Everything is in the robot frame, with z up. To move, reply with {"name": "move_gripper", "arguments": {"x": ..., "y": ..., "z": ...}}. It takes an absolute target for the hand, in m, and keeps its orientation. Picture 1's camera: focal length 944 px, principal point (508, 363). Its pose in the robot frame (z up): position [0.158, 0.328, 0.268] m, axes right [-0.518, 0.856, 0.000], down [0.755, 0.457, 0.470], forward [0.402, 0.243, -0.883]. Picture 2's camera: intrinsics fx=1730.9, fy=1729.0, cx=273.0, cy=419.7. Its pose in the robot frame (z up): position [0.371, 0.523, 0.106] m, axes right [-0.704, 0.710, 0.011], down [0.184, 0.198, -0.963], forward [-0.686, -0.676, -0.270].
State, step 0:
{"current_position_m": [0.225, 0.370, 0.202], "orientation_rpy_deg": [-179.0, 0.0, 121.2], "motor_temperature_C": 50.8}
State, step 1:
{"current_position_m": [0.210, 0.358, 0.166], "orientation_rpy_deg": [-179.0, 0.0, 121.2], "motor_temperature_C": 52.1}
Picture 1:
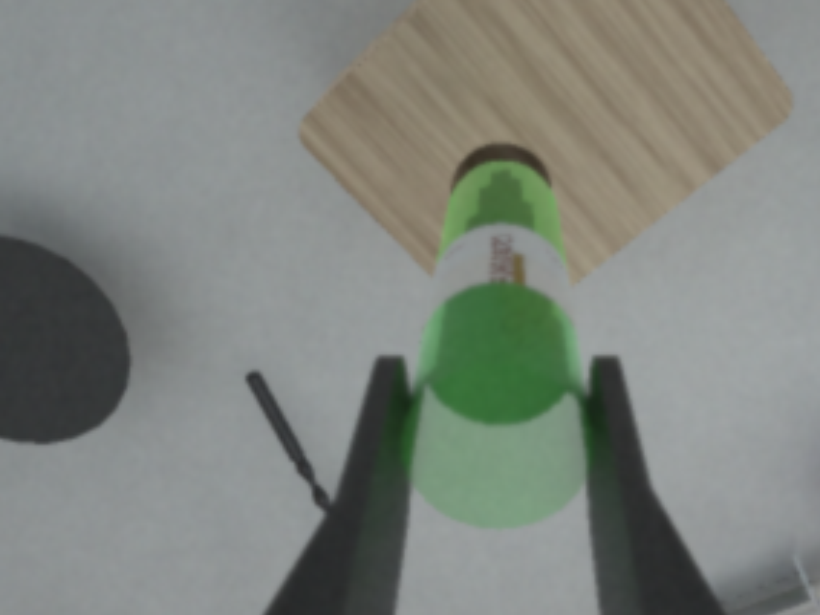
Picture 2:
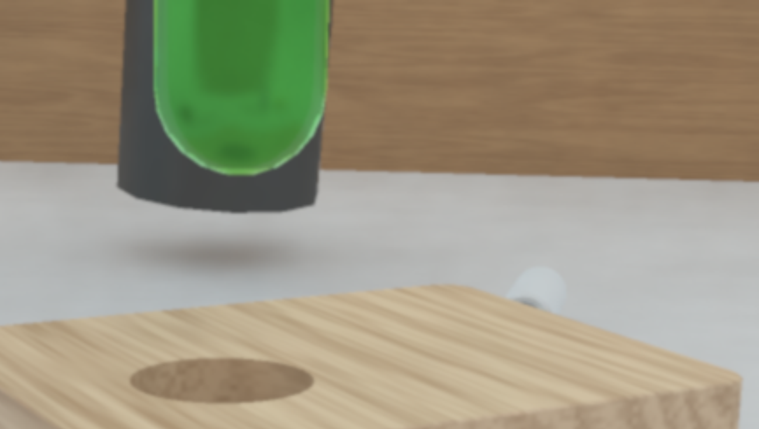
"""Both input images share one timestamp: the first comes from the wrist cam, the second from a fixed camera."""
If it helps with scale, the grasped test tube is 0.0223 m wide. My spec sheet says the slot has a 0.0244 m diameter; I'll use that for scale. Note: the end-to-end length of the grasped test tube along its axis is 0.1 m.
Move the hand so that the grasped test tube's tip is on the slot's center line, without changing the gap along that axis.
{"name": "move_gripper", "arguments": {"x": 0.216, "y": 0.361, "z": 0.166}}
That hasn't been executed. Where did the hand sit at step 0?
[0.225, 0.370, 0.202]
